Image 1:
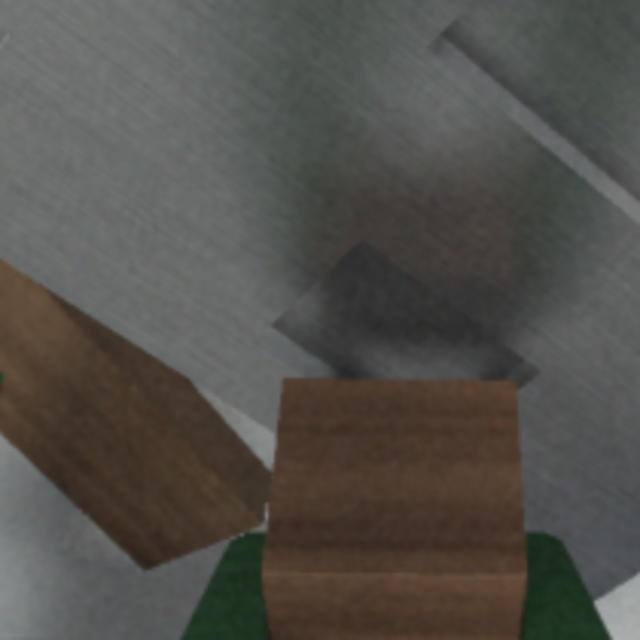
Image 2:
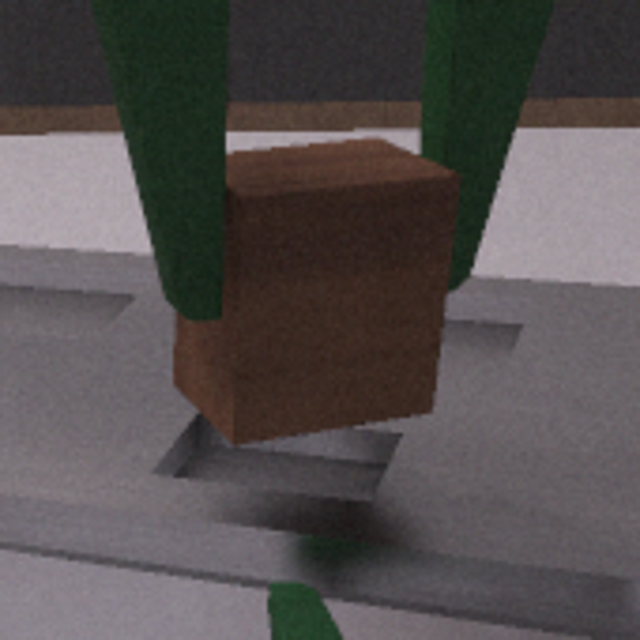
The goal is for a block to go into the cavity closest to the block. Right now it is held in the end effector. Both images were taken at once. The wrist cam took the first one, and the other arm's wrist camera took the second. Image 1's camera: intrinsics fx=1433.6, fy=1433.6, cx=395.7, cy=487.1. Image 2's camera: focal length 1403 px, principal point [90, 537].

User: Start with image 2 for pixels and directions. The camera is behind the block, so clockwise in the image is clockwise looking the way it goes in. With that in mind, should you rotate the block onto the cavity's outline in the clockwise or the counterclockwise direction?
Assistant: Rotate it in the clockwise direction.
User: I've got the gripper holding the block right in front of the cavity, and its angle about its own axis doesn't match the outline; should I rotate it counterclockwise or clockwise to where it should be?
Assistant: Rotate it 41° clockwise.
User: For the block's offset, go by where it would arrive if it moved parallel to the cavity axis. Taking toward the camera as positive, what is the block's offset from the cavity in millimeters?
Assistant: 3.3 mm
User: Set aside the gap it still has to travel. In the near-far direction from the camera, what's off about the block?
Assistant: It's too near the camera.
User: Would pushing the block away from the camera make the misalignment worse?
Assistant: No
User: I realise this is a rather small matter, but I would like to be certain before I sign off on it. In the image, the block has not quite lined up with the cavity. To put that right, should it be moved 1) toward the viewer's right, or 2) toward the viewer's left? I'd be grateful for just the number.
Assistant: 2
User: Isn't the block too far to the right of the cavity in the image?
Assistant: Yes
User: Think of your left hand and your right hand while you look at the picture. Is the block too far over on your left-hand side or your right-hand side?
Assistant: It's too far over on the right-hand side.
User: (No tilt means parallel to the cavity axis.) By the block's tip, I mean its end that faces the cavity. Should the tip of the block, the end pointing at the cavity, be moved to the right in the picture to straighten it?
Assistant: Yes
